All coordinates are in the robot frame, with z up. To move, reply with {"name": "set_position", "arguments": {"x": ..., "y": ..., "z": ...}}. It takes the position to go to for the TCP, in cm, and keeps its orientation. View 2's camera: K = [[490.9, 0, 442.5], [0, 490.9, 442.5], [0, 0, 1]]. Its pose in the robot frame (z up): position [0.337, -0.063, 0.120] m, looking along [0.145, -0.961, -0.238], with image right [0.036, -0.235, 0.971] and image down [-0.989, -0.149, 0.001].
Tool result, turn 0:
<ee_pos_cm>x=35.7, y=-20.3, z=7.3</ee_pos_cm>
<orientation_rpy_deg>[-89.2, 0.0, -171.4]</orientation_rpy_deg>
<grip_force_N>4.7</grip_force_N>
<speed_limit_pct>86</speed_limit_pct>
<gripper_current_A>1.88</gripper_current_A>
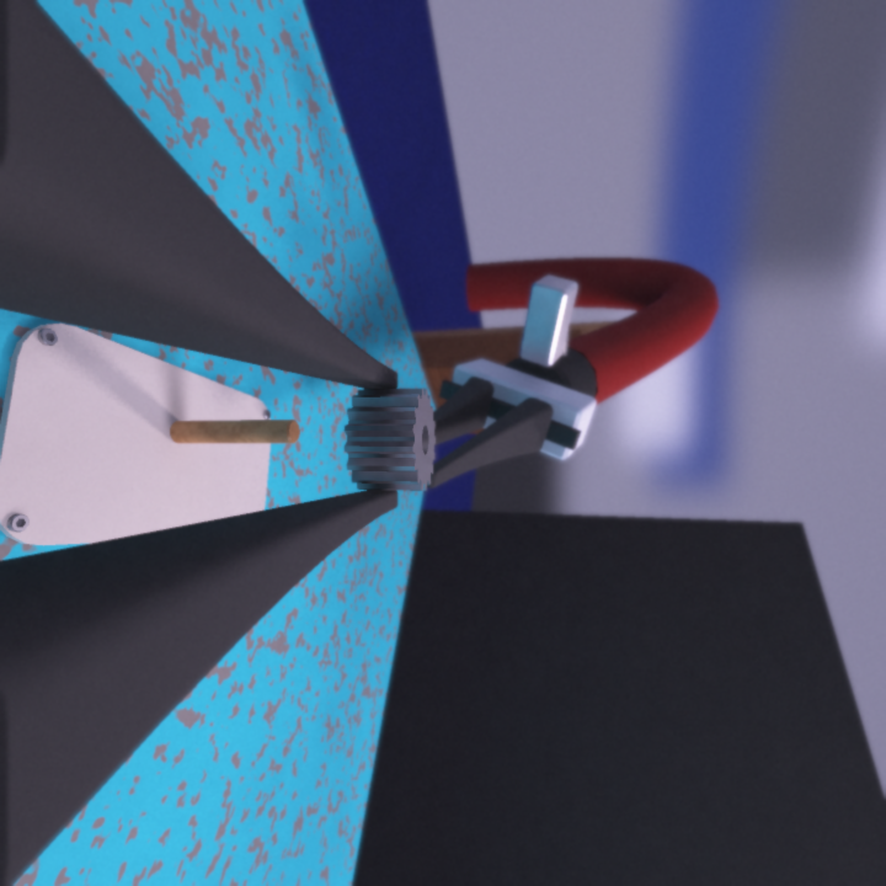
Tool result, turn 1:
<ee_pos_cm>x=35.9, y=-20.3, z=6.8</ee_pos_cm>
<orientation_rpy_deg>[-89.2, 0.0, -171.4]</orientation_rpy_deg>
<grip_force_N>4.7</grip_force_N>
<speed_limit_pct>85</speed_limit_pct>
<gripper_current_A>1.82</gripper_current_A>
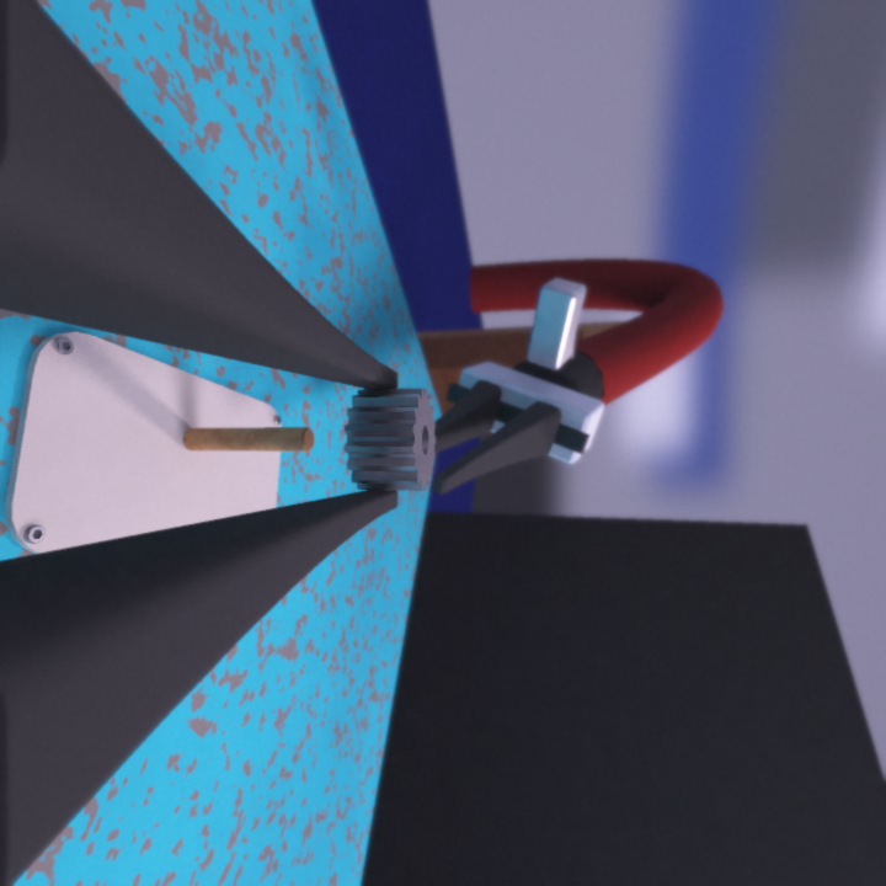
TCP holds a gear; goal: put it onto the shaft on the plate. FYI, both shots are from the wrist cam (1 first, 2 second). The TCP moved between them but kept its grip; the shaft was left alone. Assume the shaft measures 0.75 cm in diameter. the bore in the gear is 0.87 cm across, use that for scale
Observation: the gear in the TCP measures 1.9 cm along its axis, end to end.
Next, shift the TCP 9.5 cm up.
{"name": "set_position", "arguments": {"x": 35.9, "y": -20.3, "z": 16.3}}
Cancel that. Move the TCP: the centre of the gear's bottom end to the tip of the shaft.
{"name": "set_position", "arguments": {"x": 35.9, "y": -20.3, "z": 5.1}}
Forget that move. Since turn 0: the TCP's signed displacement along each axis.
x=0.2, y=0.0, z=-0.5
